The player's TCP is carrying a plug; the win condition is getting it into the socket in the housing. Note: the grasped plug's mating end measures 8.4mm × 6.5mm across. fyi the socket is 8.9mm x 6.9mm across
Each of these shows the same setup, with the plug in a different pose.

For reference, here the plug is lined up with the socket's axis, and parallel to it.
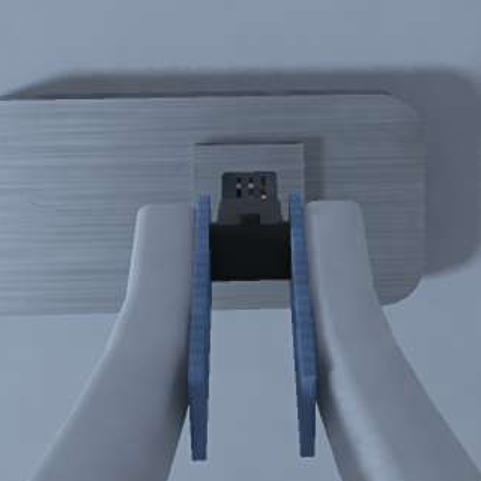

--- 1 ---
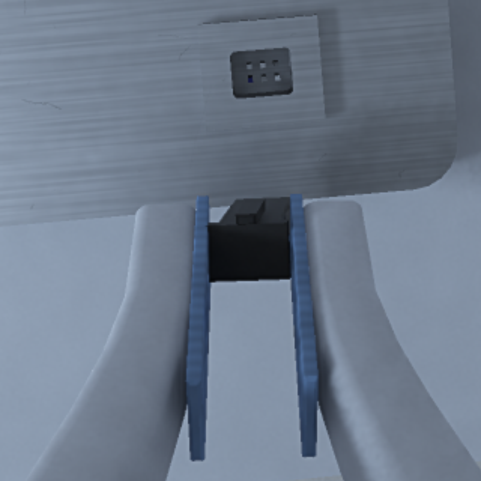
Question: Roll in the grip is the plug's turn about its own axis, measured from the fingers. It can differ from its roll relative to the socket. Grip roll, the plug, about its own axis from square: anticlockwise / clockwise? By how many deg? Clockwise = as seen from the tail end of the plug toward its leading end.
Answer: Anticlockwise, 2°

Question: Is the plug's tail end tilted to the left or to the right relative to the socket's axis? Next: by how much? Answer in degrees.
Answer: Left, 7°
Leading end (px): [264, 220]

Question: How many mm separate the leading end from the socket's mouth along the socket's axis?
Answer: Unclear when looking along the axis: probably 3 to 20 mm. A side view would help.

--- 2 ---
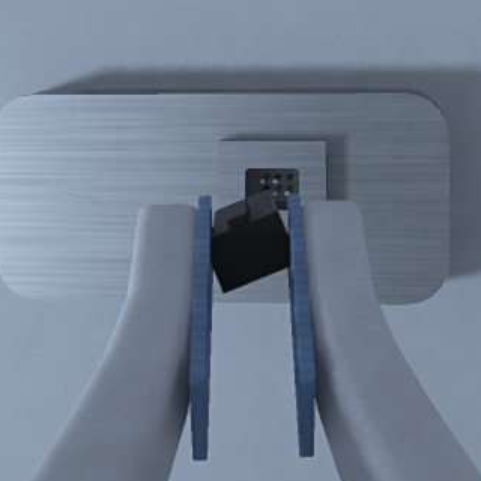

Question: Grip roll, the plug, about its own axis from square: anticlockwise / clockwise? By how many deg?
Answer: Anticlockwise, 21°

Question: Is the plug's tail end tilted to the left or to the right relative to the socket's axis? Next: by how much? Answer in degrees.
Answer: Right, 8°
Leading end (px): [250, 221]

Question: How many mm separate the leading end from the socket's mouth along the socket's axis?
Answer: Unclear when looking along the axis: probably 19 to 38 mm. A side view would help.

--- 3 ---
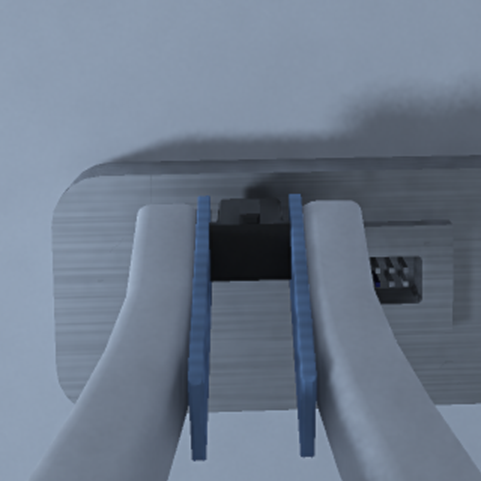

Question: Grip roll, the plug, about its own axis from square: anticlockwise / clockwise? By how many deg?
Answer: 0°
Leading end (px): [249, 221]
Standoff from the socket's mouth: 0.2 mm

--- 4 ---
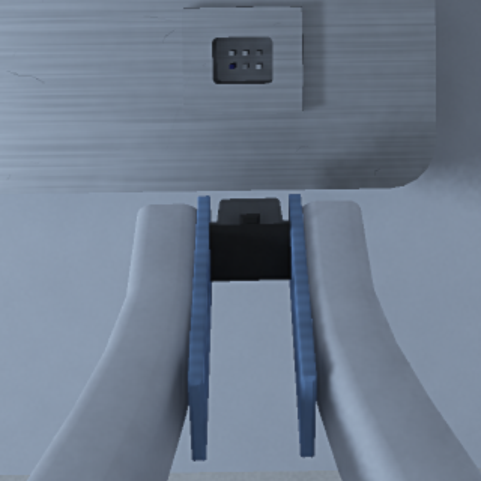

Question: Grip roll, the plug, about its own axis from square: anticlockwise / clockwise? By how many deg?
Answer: 0°

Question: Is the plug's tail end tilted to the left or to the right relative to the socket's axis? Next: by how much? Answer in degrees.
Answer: Right, 3°
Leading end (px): [249, 221]

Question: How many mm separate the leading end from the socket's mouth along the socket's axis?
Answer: Unclear when looking along the axis: probably 4 to 21 mm. A side view would help.

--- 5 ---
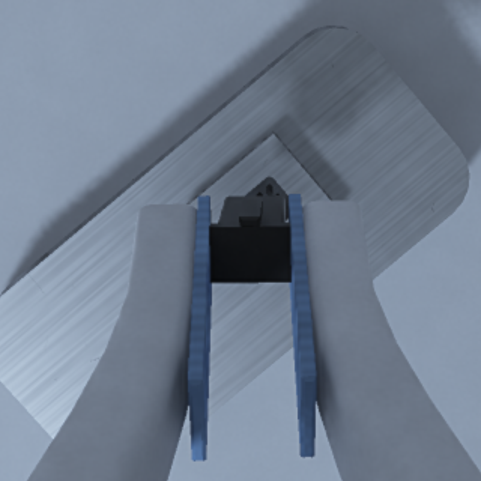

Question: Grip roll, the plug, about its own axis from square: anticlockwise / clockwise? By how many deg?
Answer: 0°

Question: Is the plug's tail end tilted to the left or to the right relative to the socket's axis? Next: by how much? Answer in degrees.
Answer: Left, 1°
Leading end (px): [255, 218]

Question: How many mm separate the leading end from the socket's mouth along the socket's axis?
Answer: Unclear when looking along the axis: probably 5 to 23 mm. A side view would help.

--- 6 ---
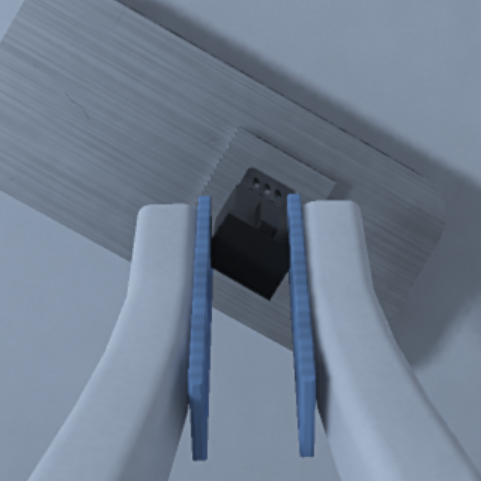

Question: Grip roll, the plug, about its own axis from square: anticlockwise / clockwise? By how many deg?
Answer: Clockwise, 32°

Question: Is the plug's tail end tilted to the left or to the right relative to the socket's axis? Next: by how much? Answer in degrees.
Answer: Left, 2°
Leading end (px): [252, 216]

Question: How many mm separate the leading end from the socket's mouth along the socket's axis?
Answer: Unclear when looking along the axis: probably 14 to 32 mm. A side view would help.

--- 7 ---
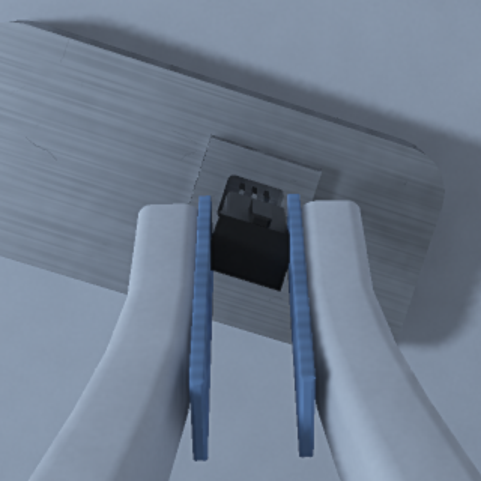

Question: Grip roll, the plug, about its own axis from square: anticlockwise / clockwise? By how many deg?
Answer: Clockwise, 19°

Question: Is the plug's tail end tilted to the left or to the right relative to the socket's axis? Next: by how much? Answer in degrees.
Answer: 0°
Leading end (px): [250, 221]

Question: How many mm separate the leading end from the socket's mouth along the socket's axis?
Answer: Unclear when looking along the axis: probably 7 to 25 mm. A side view would help.
